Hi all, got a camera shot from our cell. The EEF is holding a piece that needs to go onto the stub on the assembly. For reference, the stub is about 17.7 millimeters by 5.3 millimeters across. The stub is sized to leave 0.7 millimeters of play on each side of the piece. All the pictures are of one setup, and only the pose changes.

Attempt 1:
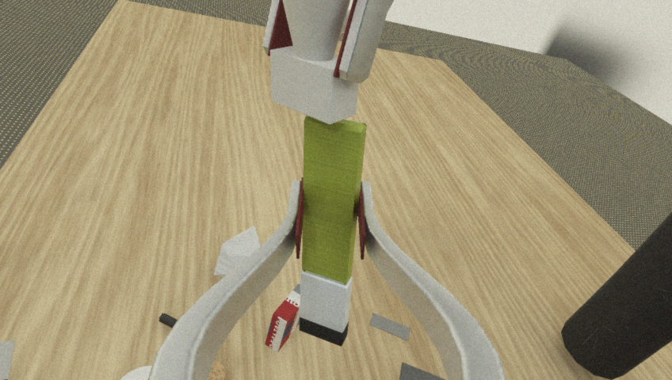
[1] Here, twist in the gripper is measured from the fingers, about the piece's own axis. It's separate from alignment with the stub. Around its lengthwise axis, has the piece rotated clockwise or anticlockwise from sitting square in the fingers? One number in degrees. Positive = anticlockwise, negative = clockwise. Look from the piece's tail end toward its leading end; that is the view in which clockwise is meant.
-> 0
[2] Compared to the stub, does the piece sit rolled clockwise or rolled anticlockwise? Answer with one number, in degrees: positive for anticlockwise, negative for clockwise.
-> -19
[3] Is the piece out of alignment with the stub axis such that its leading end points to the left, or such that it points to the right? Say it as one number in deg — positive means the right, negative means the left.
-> 0
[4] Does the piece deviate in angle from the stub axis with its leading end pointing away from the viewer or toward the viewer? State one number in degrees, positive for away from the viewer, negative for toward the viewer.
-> 0
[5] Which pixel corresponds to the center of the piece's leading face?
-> (312, 107)
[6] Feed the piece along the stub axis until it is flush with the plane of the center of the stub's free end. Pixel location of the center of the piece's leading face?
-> (312, 117)
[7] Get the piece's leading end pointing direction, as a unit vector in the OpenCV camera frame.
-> [-0.05, 0.85, 0.53]

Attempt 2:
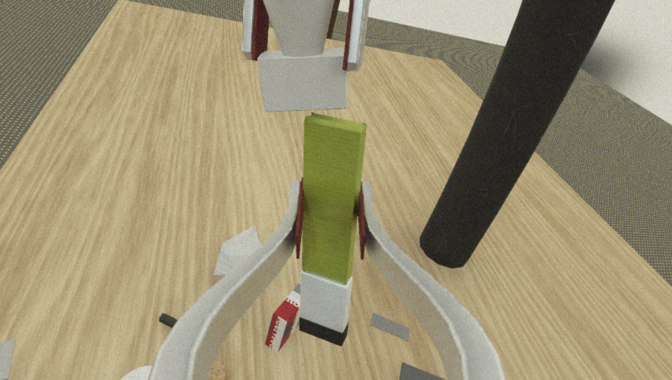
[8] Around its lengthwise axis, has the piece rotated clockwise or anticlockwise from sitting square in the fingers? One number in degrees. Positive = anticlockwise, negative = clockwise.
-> 12
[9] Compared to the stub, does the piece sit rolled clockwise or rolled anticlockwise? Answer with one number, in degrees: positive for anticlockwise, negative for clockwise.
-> 24
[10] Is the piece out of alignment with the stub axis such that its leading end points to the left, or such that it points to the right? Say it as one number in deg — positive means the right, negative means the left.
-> 5
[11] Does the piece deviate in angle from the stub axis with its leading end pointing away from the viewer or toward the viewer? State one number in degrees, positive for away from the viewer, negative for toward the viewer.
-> -2
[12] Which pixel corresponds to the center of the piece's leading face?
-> (306, 104)
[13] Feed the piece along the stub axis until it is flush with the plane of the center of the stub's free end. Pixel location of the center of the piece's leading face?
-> (306, 113)
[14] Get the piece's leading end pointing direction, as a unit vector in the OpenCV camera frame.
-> [0.03, 0.87, 0.49]

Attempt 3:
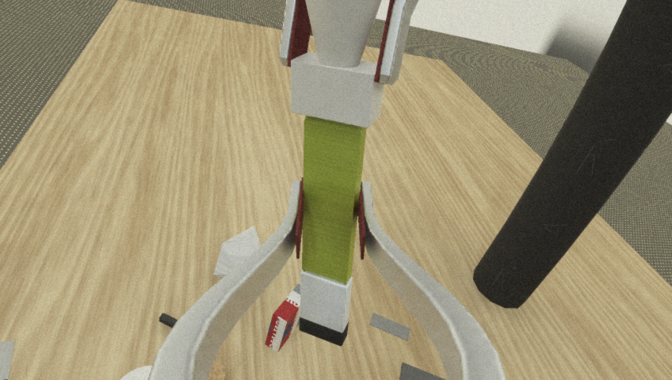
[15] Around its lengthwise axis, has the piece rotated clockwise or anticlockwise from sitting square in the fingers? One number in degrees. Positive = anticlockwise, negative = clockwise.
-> 0
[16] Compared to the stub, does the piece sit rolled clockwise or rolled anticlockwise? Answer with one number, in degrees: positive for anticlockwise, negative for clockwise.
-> 0
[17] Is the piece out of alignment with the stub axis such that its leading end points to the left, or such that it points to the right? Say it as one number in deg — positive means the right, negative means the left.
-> 0
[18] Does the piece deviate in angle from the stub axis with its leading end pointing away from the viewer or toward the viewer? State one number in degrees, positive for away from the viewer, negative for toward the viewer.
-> 0
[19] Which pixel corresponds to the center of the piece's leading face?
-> (335, 113)
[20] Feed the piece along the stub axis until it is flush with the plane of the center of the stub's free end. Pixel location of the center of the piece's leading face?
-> (335, 119)
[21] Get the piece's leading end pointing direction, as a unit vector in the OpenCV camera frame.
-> [-0.05, 0.85, 0.53]

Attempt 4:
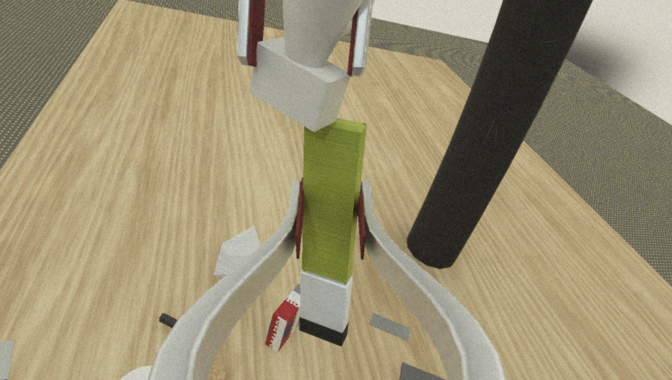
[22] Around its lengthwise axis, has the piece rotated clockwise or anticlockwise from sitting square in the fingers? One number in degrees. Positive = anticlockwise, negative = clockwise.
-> -25
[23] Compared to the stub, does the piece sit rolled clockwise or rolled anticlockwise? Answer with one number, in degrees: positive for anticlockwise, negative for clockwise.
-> -10
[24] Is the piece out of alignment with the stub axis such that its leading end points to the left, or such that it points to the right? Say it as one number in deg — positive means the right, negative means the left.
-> -13
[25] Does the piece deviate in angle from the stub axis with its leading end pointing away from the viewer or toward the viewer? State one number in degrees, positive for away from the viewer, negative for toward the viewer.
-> 7
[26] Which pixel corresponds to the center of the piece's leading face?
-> (292, 106)
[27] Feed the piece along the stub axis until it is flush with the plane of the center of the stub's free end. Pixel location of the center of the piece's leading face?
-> (292, 118)
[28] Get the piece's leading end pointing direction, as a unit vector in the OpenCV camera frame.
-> [-0.27, 0.75, 0.60]

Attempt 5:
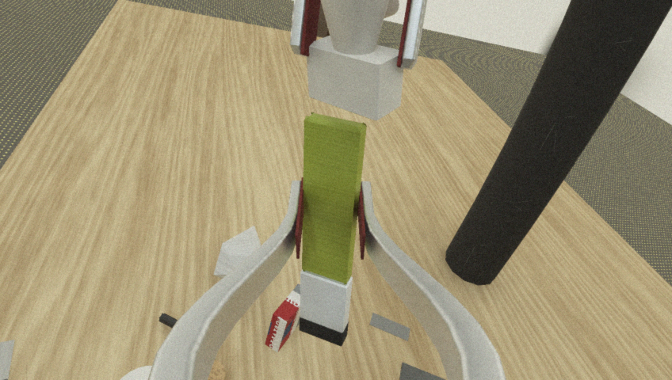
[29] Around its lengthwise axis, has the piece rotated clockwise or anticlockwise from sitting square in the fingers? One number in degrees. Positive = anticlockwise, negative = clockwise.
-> -25
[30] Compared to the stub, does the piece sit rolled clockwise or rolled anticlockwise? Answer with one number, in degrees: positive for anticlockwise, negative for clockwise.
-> -18
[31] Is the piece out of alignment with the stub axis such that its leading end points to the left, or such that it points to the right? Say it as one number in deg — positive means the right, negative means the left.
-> 4
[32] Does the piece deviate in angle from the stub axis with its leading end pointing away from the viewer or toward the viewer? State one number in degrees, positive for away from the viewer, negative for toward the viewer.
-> 5
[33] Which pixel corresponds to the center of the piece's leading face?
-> (353, 101)
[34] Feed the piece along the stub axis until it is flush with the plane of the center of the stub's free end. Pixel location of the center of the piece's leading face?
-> (351, 125)
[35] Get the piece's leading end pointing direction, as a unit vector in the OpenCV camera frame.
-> [0.02, 0.80, 0.60]

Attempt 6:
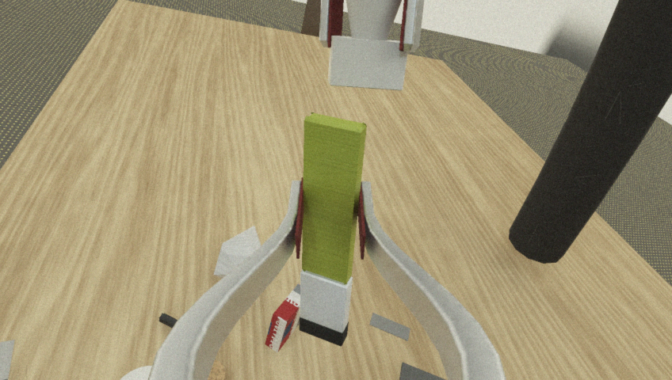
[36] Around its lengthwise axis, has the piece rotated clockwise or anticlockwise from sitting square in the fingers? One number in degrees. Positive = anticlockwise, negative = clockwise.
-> 27
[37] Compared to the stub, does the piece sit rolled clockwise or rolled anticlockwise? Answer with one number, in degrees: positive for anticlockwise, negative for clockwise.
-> 26
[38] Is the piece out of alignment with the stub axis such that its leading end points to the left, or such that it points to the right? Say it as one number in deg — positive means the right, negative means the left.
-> -1
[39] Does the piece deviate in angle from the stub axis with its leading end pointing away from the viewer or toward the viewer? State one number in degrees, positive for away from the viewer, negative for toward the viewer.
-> -9
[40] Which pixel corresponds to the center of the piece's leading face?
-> (364, 85)
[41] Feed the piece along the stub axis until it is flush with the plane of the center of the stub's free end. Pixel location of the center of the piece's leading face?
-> (363, 96)
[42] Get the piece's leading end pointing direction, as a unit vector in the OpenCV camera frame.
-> [-0.08, 0.92, 0.39]
